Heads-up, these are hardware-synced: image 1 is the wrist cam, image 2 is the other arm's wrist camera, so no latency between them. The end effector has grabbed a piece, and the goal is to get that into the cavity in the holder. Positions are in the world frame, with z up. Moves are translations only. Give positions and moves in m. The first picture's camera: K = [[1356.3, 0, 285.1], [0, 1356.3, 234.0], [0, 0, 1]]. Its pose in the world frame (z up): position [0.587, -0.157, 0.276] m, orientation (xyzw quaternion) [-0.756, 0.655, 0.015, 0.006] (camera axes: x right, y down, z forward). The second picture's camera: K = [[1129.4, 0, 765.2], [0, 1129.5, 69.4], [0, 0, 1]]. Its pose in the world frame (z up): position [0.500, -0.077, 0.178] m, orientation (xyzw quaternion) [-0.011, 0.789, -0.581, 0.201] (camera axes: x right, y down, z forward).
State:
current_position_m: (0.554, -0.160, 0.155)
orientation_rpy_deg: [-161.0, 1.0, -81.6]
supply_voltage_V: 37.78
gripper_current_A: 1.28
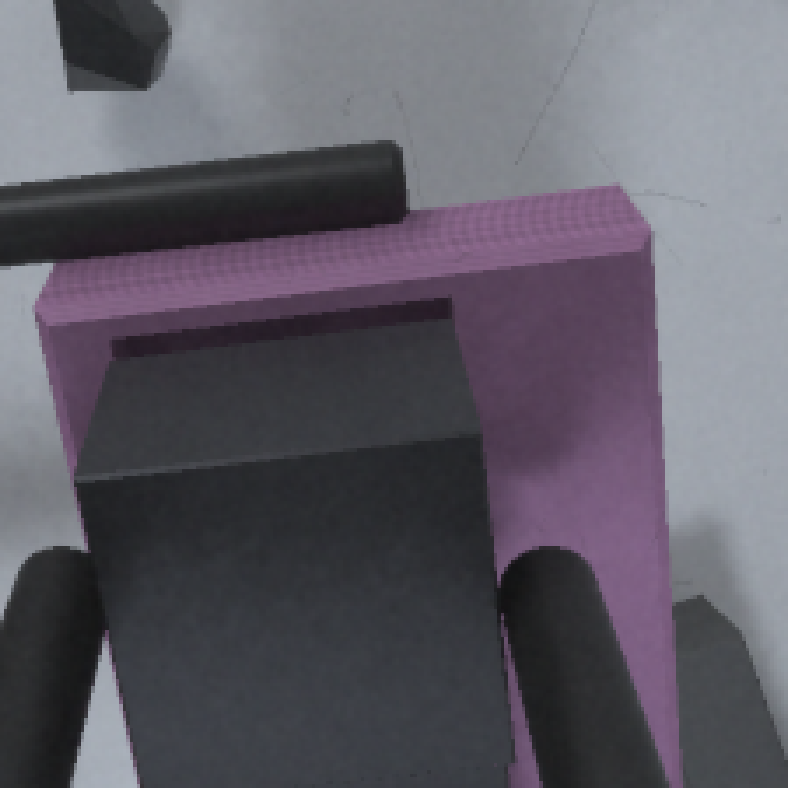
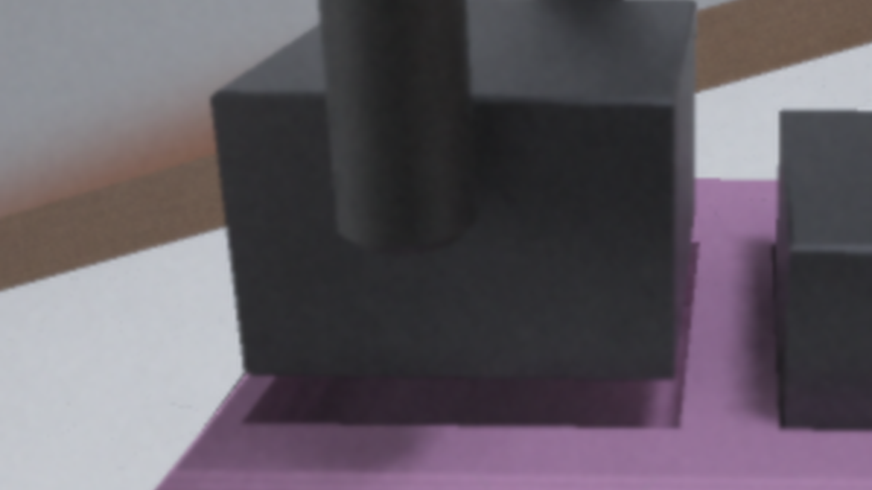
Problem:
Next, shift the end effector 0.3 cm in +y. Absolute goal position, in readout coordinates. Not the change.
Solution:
(0.554, -0.157, 0.155)
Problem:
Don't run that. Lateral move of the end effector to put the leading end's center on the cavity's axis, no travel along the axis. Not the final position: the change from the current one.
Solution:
(0.000, 0.000, 0.000)
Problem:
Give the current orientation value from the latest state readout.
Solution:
[-161.0, 1.0, -81.6]
